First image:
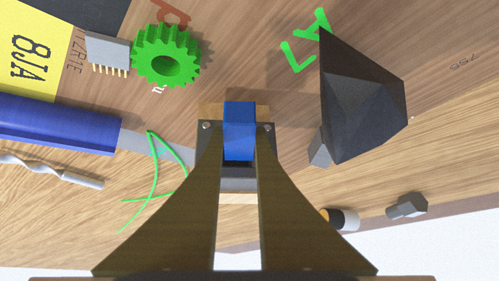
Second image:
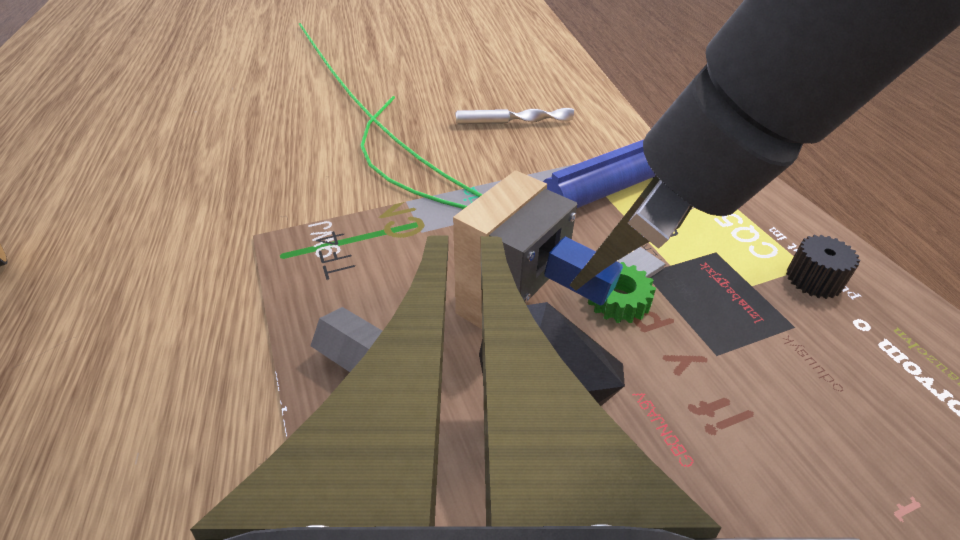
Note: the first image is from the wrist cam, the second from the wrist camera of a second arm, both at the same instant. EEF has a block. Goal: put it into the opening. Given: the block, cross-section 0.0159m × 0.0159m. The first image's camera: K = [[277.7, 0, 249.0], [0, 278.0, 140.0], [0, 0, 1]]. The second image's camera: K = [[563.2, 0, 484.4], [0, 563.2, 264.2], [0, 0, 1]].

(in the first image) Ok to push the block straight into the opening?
Not yet. Tilt the block's back end 6° right and 5° to the near side, pivoting on its tip. Then push it straight in.
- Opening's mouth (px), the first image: [237, 151]
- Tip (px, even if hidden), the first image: [239, 149]
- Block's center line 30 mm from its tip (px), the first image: [239, 116]
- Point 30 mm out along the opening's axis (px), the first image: [243, 124]
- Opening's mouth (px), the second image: [548, 252]
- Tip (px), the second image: [553, 255]
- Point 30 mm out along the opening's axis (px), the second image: [601, 278]
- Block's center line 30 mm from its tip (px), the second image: [607, 282]
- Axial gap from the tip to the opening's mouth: 3.0 mm
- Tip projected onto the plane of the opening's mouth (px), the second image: [548, 253]
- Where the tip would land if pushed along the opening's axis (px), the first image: [238, 152]
